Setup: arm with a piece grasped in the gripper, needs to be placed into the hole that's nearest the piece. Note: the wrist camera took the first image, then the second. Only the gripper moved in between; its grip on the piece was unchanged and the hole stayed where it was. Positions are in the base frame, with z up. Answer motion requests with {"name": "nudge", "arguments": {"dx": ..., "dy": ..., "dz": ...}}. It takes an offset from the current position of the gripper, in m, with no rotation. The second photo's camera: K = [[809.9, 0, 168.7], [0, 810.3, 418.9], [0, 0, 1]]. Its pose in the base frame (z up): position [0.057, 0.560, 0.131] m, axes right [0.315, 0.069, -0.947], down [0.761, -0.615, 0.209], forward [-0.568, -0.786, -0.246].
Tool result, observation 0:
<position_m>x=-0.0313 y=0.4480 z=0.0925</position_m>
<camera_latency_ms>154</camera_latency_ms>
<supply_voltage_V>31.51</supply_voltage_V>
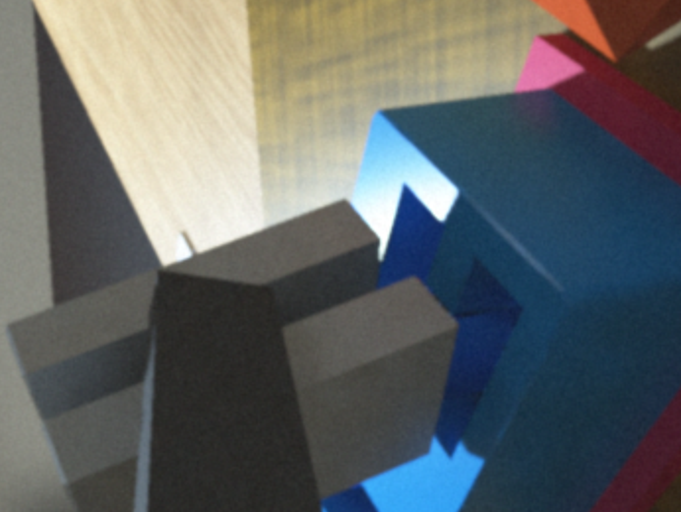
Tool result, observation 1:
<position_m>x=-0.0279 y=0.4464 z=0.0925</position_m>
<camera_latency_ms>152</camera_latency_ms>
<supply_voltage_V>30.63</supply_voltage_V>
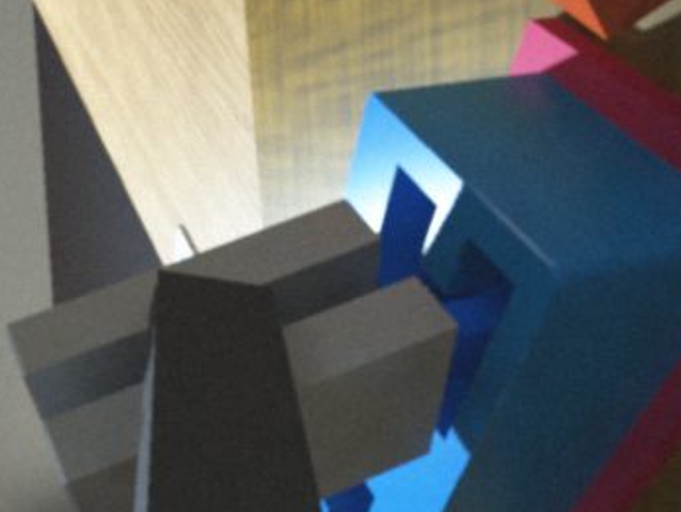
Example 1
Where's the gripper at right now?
x=-0.0279 y=0.4464 z=0.0925

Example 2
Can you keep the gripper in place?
{"name": "nudge", "arguments": {"dx": 0.0000, "dy": 0.0000, "dz": 0.0000}}

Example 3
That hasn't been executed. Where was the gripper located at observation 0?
x=-0.0313 y=0.4480 z=0.0925
